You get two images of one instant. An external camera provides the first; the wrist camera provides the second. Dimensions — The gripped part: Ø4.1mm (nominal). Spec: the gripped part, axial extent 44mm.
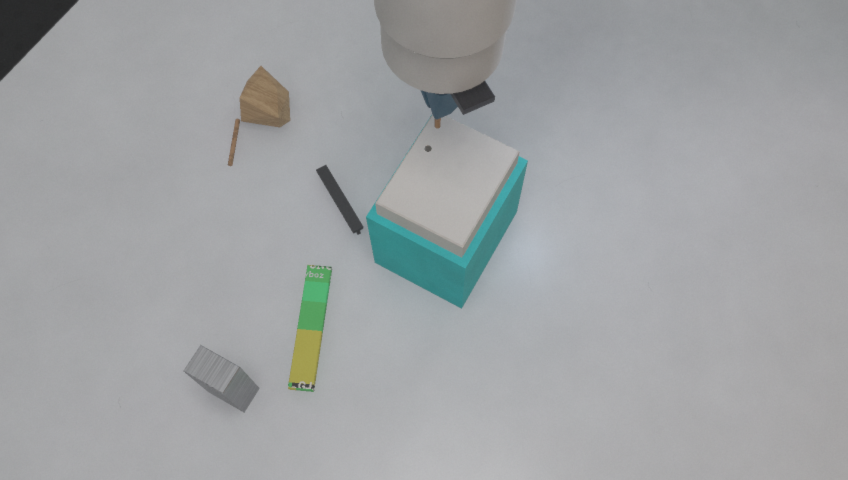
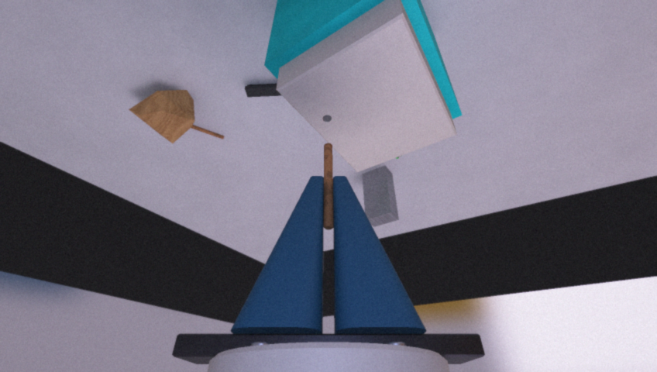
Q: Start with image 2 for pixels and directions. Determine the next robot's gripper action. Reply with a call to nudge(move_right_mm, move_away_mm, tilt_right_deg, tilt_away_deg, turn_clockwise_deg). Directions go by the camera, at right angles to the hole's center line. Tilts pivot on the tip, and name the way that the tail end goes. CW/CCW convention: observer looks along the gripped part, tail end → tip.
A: nudge(-0.6, 7.2, 0, 0, 0)
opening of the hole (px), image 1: (427, 148)
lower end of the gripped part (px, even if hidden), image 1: (437, 126)
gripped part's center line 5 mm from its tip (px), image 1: (437, 122)
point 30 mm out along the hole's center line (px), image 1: (427, 126)
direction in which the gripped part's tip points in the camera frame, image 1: [0.01, 0.38, 0.93]
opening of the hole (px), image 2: (327, 118)
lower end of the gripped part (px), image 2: (328, 145)
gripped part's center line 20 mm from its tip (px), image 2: (328, 178)
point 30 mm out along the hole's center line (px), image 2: (326, 161)
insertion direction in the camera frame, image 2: [0.00, -0.83, 0.56]
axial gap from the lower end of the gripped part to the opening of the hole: 2.58 cm
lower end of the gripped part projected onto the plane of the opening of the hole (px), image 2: (328, 108)
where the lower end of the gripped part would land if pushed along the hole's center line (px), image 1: (437, 145)
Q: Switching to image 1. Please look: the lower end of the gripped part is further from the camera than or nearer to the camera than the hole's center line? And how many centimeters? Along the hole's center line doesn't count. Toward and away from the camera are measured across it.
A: 0.26 cm further
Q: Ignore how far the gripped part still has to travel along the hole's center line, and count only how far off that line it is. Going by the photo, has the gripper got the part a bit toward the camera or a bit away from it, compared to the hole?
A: A bit away from the camera, 2.6 mm.
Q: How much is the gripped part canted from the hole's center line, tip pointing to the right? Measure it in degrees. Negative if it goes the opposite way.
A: 0
